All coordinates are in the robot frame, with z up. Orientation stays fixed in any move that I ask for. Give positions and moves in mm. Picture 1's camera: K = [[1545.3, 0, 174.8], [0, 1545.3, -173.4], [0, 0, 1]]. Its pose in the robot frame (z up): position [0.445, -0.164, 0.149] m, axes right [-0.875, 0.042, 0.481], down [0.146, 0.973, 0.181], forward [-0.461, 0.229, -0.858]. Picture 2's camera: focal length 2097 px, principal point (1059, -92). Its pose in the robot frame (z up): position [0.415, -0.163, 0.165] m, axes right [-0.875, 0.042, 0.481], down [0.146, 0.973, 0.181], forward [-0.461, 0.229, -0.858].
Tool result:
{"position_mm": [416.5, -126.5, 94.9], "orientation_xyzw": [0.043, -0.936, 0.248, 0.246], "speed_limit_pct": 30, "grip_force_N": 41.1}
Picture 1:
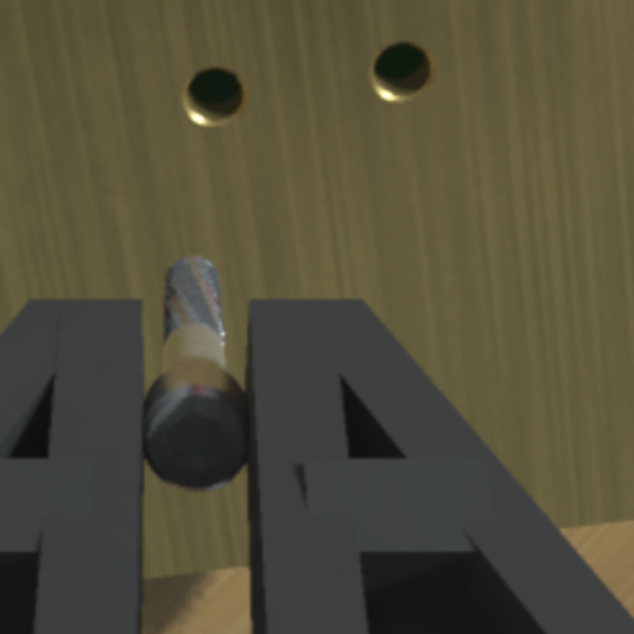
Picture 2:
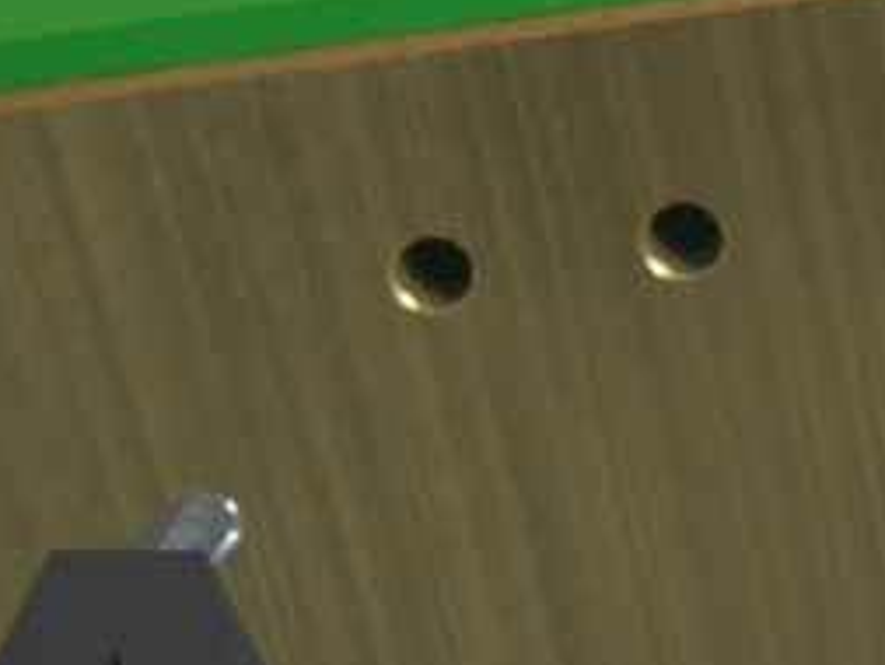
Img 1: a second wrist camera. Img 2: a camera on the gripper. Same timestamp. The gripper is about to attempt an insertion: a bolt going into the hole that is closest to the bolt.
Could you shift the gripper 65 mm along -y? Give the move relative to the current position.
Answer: [0.0, -65.0, 0.0]
